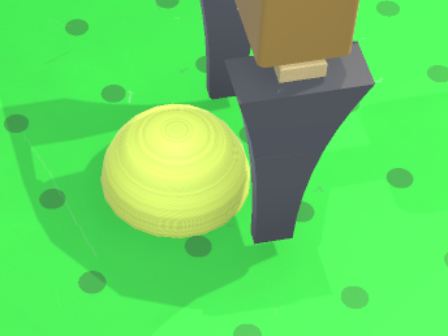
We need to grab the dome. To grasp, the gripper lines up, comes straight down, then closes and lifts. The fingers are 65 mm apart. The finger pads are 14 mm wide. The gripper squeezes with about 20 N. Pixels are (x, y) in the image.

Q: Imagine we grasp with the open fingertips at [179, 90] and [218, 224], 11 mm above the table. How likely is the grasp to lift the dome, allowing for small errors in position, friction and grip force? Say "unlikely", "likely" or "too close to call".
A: too close to call
